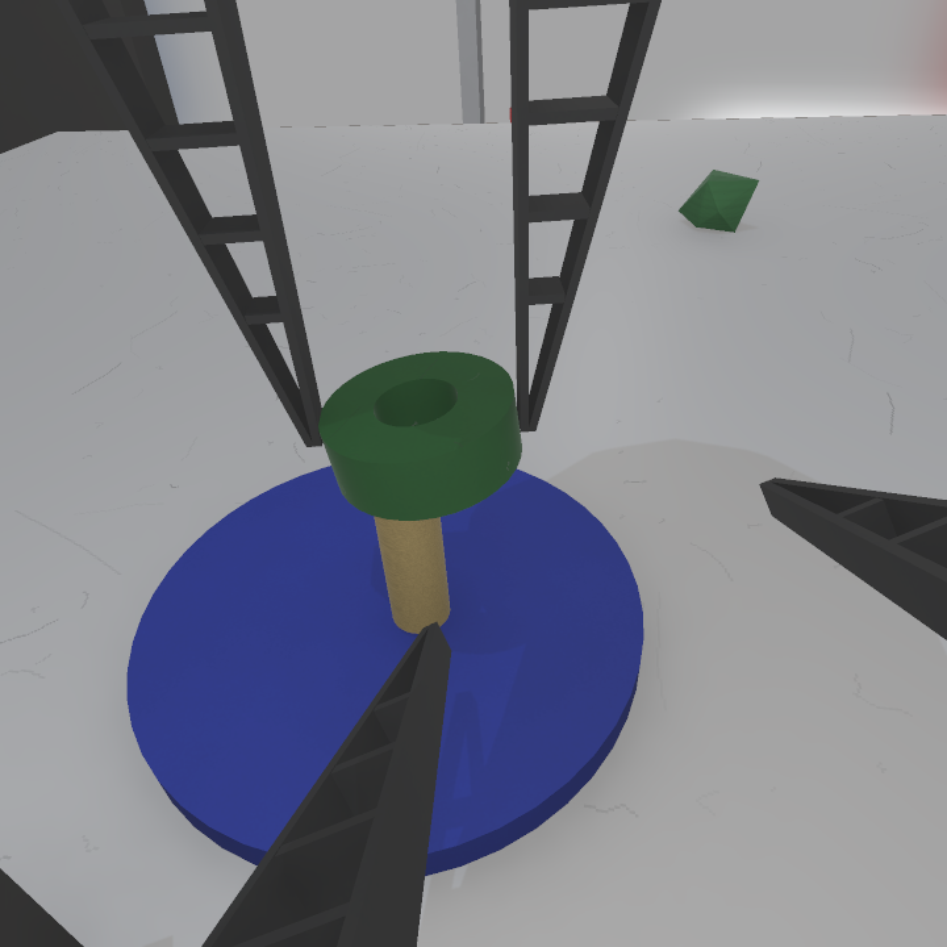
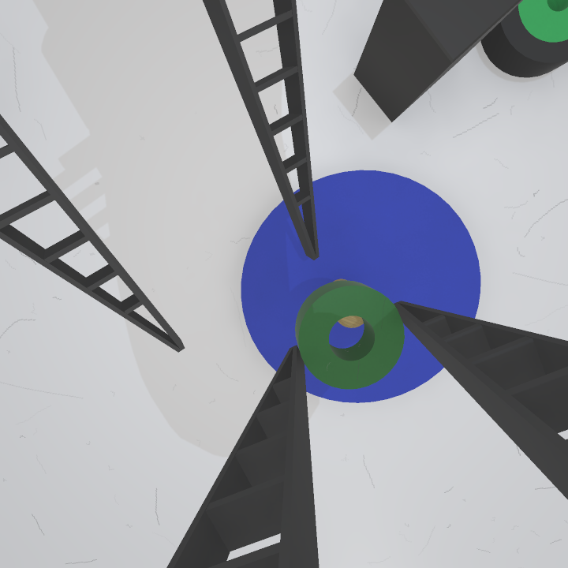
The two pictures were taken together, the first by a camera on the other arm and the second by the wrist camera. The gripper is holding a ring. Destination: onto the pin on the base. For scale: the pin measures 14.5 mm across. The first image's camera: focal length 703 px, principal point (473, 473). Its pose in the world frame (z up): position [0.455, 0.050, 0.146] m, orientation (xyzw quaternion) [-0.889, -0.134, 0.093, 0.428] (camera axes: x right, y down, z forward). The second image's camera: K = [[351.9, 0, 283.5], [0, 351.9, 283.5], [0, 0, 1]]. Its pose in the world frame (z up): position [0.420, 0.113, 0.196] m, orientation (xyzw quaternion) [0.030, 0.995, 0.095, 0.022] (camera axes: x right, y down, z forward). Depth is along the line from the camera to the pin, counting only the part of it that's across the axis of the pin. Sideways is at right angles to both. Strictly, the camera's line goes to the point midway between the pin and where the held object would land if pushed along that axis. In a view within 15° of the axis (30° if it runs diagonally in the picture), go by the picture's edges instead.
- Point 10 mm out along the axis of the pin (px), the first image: (397, 447)
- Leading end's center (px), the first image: (429, 457)
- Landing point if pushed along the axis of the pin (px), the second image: (341, 324)
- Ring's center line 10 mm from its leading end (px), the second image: (349, 335)
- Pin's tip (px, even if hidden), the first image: (402, 485)
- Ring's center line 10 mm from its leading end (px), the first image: (419, 419)
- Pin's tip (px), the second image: (352, 312)
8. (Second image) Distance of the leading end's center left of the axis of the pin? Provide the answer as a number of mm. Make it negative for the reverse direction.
6.2
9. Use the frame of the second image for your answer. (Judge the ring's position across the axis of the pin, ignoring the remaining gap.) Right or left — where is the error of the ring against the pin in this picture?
Left
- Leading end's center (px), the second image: (343, 328)
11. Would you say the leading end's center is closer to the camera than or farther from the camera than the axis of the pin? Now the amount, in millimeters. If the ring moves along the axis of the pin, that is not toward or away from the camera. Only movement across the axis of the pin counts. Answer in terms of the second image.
2.9 mm farther
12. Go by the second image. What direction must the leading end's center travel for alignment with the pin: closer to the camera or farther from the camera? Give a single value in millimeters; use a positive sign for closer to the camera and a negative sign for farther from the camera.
2.9
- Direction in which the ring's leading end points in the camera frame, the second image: [-0.06, -0.15, 0.99]
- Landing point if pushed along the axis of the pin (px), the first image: (431, 474)
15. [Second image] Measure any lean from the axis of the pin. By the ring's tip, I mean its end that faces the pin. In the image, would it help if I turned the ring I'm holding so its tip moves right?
Yes
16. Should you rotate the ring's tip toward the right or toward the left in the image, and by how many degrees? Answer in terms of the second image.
Toward the right, 6°
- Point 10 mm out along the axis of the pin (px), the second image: (356, 319)
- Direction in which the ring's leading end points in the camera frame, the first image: [0.16, 0.77, 0.62]
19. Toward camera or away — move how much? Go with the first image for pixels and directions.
2.4 mm toward the camera.
